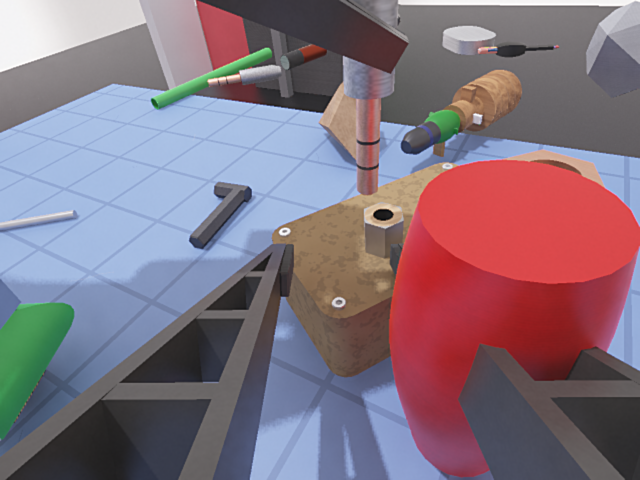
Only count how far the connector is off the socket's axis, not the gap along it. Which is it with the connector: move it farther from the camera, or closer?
Move it farther from the camera, 1.5 mm.

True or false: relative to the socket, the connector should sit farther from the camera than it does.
True

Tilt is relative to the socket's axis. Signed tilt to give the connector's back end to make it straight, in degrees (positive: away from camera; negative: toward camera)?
-2°

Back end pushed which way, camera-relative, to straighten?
Toward the camera.

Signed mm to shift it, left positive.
-4.9 mm

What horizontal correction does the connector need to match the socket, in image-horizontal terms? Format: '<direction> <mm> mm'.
right 4.9 mm

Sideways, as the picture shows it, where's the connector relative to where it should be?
Too far left
